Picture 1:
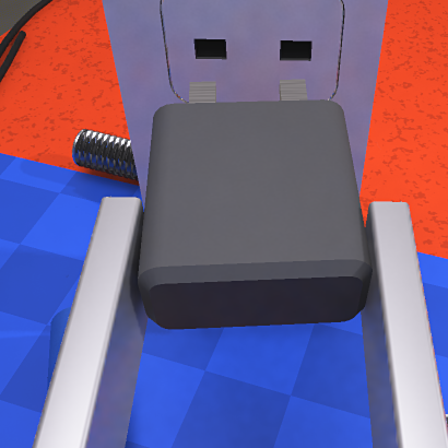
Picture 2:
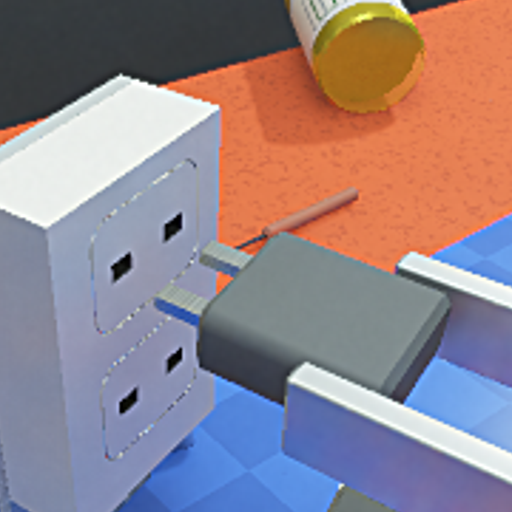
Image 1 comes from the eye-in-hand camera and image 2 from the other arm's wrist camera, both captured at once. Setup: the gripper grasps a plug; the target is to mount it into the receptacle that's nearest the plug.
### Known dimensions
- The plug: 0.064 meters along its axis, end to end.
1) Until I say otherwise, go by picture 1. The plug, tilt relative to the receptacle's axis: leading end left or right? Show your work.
Leading end at [247, 85]
50 mm back along its center line: [254, 246]
If it were straight, that would be at [236, 235]
The difference has a component of 19.2 px right
At about 5.06 px/mm, that's 19.2 / 5.06 = 3.8 mm
Its tail end leans asin(3.8 / 50) = 4° that way, so its leading end points left
Answer: Left
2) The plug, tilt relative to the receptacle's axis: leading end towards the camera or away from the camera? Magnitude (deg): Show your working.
If it were straight, the plug would be seen about 35° from end-on
It's seen about 39° from end-on
Its tail end leans 39 - 35 = 4° away from the camera, so its leading end points towards the camera
Answer: 4 deg towards
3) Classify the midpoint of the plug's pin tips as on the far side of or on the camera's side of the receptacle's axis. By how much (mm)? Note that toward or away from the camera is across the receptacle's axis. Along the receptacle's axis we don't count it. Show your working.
Picture 1: leading end at [247, 85], receptacle at [253, 50]
Picture 2: leading end at [183, 272], receptacle at [147, 247]
Let g be the gap along the axis, d the offset away from picture 1's camera, and s the offset to the right in picture 1
s ≈ -0.7 mm
In picture 1 it looks 8.7 mm out along the axis: 0.53 g + 0.85 d = 8.7
In picture 2 it looks 10.9 mm out along the axis: 0.86 g + 0.31 d + 0.4 s = 10.9
Solving: g = 12.0 mm, d = 2.7 mm
Answer: 2.7 mm to the far side
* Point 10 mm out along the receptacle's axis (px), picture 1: [251, 72]
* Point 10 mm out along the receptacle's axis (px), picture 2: [178, 260]
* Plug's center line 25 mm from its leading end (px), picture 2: [269, 308]
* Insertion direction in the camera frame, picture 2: [-0.79, -0.37, 0.49]
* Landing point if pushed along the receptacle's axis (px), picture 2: [146, 256]
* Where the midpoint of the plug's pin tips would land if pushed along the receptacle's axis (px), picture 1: [249, 58]
